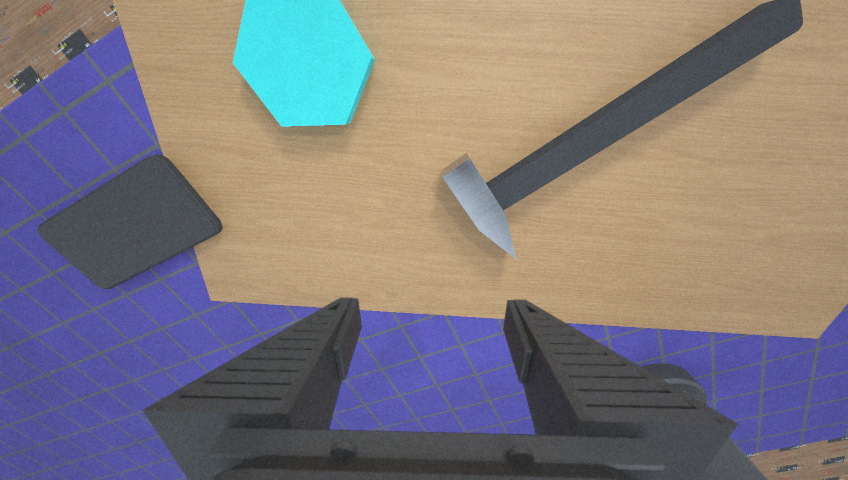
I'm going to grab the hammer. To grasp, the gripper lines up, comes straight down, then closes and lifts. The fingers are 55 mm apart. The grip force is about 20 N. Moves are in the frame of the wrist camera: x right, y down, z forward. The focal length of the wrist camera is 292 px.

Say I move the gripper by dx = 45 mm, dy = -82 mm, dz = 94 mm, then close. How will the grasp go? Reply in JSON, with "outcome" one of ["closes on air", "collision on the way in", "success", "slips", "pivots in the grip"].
{"outcome": "collision on the way in"}

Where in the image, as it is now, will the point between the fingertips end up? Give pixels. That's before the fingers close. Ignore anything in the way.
(491, 163)

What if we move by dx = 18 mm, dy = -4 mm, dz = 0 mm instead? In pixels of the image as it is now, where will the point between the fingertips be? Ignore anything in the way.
(478, 304)

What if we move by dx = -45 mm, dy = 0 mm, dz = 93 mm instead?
(363, 280)

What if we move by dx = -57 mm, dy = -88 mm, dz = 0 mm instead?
(281, 83)

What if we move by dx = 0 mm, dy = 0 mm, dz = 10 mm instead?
(431, 307)

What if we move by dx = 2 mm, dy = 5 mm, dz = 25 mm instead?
(434, 309)

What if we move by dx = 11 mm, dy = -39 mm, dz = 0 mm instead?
(461, 211)

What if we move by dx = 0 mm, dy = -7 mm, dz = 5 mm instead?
(431, 293)

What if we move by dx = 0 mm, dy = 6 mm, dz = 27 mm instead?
(430, 311)
